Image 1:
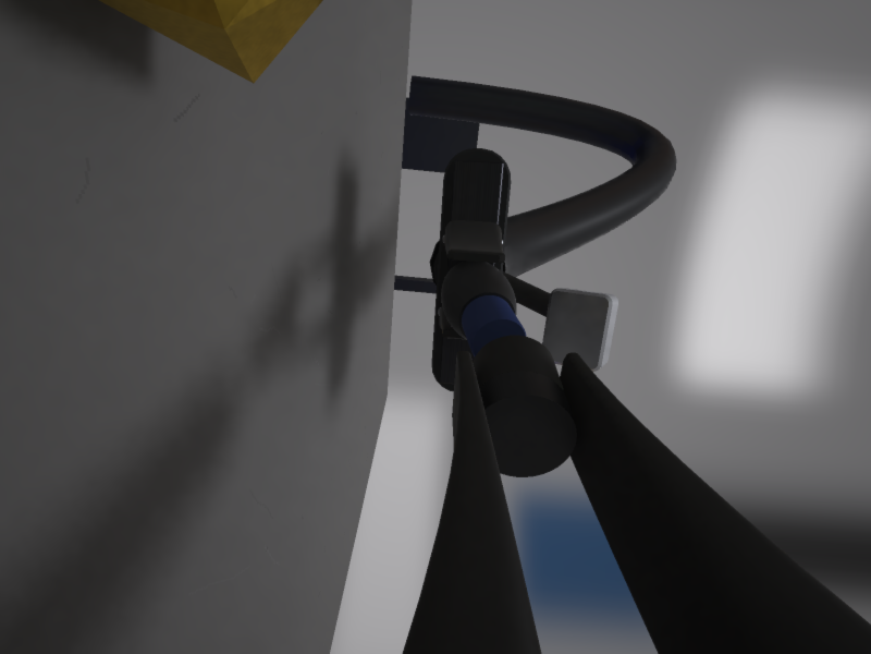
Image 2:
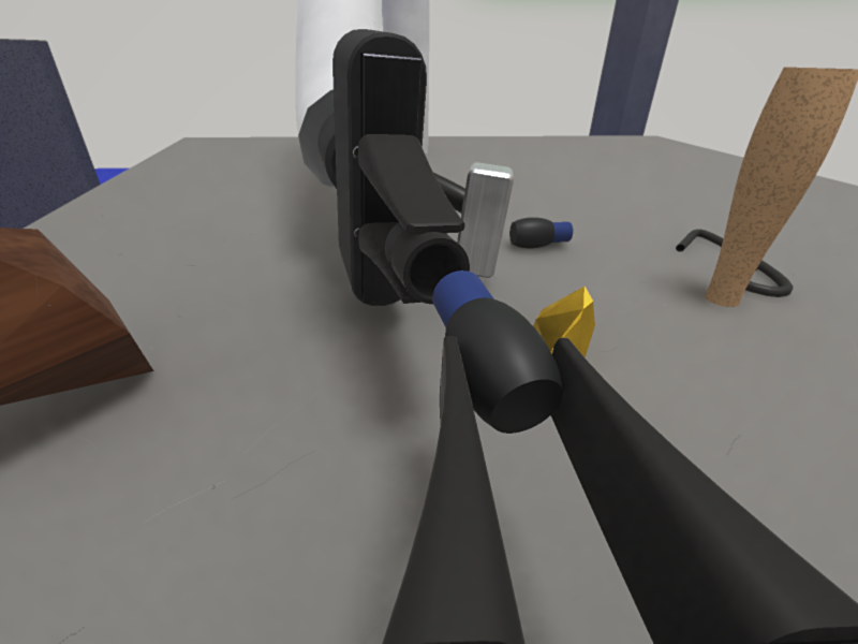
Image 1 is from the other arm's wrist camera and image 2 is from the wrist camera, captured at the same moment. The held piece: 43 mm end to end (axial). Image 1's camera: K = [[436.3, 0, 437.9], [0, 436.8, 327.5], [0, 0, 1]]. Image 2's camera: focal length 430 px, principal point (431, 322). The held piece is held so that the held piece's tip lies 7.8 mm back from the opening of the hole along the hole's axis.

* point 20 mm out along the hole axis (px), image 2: (462, 300)
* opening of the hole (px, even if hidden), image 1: (513, 372)
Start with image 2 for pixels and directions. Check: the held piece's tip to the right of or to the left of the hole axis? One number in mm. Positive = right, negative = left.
3.3
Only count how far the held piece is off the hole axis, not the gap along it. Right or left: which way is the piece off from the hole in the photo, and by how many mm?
Right, 3.3 mm
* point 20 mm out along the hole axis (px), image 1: (507, 335)
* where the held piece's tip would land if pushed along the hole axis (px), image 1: (501, 359)
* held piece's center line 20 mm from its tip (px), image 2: (484, 337)
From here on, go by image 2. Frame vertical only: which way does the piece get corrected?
Toward the top
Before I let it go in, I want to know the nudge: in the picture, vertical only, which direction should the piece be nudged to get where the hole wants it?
Up
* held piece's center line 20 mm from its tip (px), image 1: (483, 311)
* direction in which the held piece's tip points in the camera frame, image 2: [-0.30, -0.61, 0.73]
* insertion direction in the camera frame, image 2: [-0.31, -0.45, 0.84]
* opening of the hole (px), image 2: (437, 272)
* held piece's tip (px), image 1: (499, 343)
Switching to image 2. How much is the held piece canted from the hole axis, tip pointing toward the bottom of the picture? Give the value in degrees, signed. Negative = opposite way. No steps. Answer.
-11
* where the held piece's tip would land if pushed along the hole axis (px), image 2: (447, 281)
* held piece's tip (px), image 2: (456, 292)
